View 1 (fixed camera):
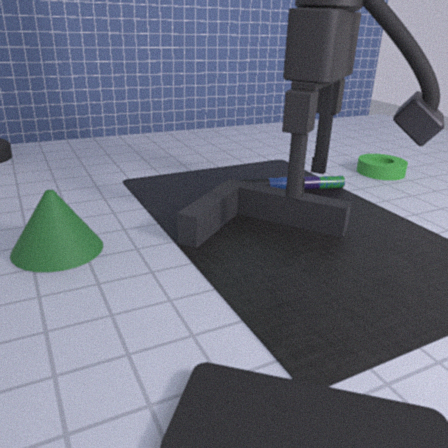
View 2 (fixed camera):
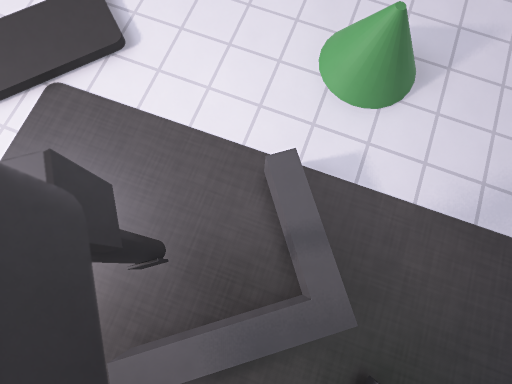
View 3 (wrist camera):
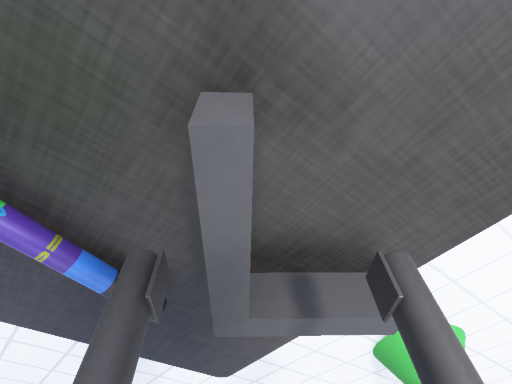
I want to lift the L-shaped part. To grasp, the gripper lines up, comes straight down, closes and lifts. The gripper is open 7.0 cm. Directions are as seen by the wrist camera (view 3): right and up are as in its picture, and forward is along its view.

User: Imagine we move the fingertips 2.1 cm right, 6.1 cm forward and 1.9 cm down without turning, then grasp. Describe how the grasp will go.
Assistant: A finger hits the L-shaped part on the way in.

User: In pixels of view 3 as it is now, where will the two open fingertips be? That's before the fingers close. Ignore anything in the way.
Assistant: [239, 268] and [362, 269]

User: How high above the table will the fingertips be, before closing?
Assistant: 1.5 cm
